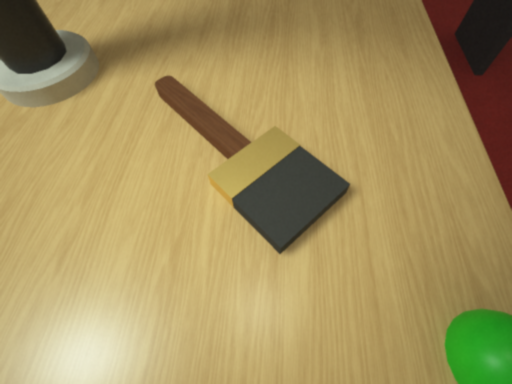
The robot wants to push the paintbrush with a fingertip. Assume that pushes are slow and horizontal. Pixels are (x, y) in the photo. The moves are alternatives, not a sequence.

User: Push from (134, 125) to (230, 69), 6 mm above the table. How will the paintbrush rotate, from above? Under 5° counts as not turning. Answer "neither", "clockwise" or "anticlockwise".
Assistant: clockwise

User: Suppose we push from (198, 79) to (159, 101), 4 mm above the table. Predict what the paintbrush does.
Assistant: It slides, and turns counterclockwise by about 15° (seen from above).

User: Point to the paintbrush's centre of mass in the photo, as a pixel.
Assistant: (247, 157)

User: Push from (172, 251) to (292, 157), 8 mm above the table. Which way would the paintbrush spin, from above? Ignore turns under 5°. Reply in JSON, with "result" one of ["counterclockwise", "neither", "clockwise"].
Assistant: {"result": "counterclockwise"}

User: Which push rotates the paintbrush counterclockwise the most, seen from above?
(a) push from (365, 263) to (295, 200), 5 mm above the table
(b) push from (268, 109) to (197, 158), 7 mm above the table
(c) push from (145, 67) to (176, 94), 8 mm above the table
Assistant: (b)
